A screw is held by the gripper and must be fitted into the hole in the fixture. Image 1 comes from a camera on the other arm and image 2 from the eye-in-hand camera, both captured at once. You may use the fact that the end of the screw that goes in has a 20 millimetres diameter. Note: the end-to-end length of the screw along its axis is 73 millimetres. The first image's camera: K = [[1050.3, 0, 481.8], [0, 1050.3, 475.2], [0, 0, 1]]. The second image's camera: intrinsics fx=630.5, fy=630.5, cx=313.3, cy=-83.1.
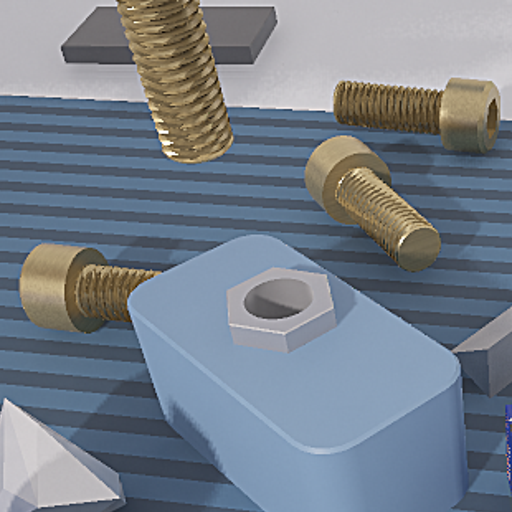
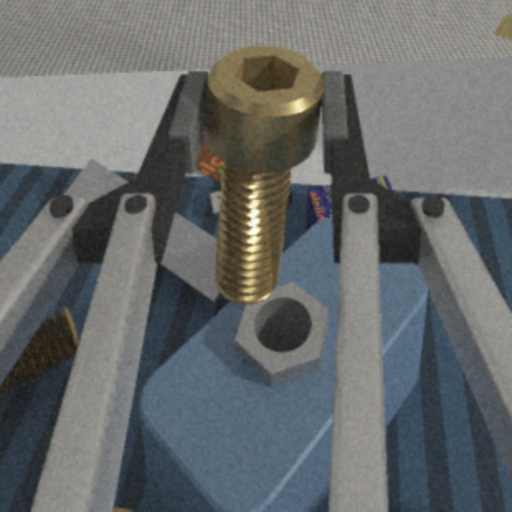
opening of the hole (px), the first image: [278, 298]
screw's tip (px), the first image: [198, 144]
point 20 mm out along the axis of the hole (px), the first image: [266, 239]
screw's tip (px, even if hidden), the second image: [246, 277]
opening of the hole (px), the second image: [282, 323]
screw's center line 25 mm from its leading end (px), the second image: [252, 213]
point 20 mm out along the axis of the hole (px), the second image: [283, 281]
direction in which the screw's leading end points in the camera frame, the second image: [-0.11, 0.93, 0.34]
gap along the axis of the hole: 42.6 mm
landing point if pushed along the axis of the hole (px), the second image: [248, 373]
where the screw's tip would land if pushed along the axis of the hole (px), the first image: [231, 276]
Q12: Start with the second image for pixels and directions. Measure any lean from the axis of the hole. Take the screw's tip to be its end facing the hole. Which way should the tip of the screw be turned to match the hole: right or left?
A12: Right
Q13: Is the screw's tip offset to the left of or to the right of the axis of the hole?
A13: left
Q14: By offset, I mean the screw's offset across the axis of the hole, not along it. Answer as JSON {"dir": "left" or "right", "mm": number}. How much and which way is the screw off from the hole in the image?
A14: {"dir": "left", "mm": 11.8}
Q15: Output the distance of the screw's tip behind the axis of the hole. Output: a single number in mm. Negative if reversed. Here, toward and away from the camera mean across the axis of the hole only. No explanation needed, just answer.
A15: -16.6
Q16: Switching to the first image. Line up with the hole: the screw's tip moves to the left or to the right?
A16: right
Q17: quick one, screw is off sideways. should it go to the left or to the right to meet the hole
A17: to the right
